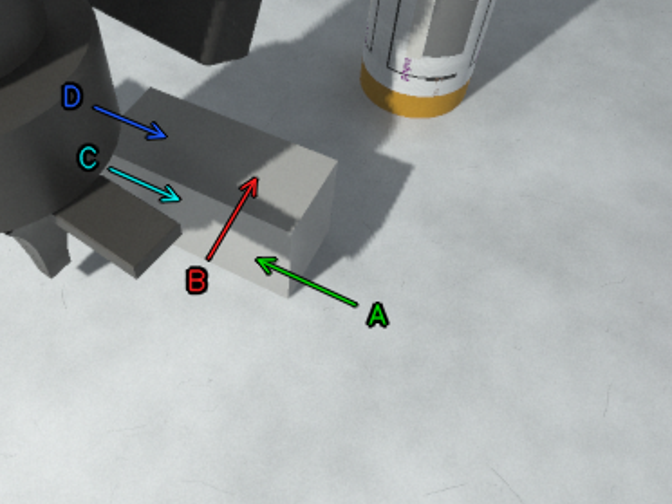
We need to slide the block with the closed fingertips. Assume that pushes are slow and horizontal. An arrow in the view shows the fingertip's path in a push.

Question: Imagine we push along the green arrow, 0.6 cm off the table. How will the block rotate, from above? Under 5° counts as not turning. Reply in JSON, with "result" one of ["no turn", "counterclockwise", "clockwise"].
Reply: {"result": "clockwise"}

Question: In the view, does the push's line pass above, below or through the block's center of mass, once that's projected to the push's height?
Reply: Below it

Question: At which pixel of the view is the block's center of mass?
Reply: [218, 191]

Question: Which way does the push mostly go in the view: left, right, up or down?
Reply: left

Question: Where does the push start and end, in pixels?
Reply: From [355, 304] to [258, 260]
